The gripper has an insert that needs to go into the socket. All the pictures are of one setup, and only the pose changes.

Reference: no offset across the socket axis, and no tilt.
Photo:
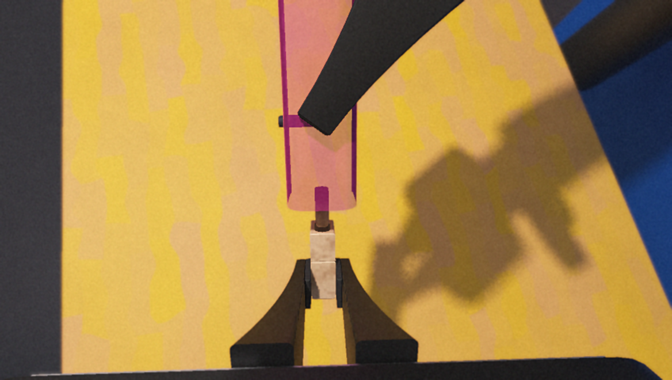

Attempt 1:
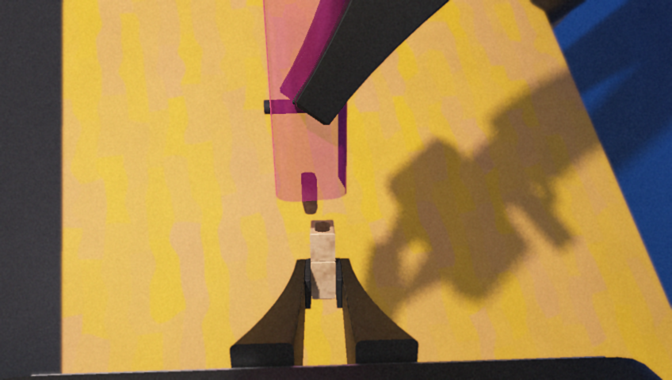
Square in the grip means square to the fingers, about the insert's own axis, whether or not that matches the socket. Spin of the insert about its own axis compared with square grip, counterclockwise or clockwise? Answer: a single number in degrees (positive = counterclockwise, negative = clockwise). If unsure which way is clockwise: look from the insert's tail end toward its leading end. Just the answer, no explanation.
-4
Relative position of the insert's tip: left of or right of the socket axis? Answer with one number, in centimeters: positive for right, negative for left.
-0.40
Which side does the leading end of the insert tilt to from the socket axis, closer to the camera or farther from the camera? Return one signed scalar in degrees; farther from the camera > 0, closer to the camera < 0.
+6
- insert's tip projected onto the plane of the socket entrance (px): [310, 226]

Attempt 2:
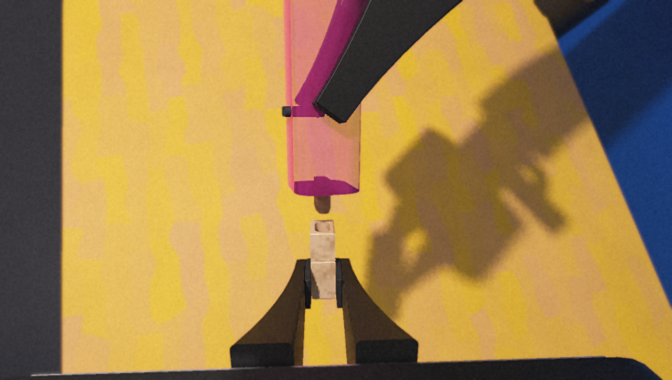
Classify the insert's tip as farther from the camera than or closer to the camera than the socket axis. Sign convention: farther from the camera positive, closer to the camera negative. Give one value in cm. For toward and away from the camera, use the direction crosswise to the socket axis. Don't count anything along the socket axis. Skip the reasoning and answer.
+0.56
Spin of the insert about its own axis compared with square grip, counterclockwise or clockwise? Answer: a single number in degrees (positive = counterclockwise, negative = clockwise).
0
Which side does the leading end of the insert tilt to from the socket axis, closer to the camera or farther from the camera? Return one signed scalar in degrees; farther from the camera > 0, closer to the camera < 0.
-3
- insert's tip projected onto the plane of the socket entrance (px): [322, 220]

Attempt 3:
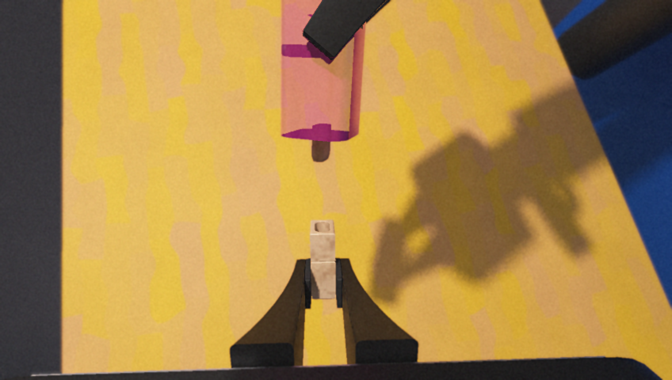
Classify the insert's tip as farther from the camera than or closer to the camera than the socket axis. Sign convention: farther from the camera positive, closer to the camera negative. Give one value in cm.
+0.53
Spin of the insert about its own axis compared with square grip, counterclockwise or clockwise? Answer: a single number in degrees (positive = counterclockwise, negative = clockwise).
-18
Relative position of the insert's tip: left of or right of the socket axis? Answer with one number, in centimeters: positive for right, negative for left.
-0.01
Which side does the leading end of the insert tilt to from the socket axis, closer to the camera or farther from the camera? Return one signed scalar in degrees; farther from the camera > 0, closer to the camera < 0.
+2
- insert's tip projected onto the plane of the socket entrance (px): [321, 221]

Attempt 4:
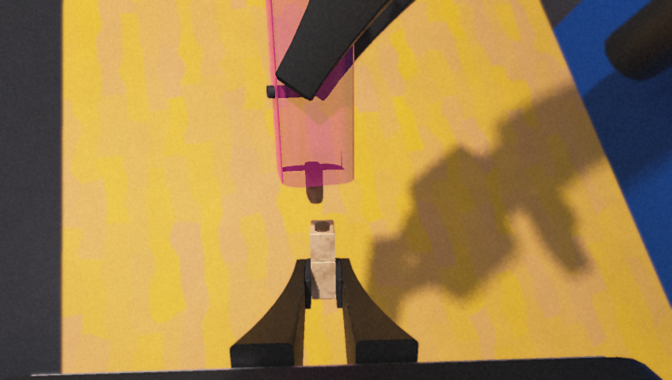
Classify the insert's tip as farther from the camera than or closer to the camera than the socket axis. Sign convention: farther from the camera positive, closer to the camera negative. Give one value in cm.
-0.29
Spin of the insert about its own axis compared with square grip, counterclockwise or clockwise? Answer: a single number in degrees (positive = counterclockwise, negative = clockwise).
+18
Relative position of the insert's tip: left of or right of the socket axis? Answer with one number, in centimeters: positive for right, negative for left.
-0.23
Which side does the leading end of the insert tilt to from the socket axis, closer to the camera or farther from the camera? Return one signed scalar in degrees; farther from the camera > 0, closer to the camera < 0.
+3
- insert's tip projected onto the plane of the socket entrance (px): [315, 229]
